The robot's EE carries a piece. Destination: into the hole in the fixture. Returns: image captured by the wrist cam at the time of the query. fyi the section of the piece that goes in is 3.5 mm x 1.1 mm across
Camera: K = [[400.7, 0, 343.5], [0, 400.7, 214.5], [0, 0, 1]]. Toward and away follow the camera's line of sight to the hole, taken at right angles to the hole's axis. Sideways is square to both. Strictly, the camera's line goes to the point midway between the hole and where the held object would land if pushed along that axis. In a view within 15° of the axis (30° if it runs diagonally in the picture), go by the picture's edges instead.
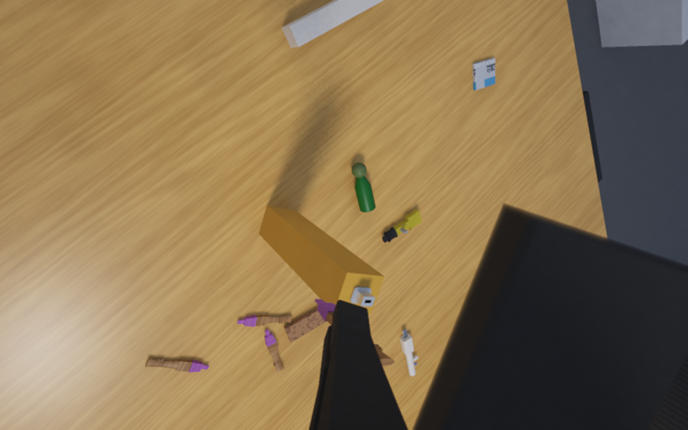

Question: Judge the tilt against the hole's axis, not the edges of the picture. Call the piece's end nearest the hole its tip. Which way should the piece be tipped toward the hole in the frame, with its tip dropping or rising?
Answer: rising

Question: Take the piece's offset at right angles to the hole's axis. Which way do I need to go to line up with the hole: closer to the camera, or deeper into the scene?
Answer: Deeper into the scene.

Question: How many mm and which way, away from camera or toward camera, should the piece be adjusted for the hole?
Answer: 44.7 mm away from the camera.

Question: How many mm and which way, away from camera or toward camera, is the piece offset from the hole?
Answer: 44.7 mm toward the camera.
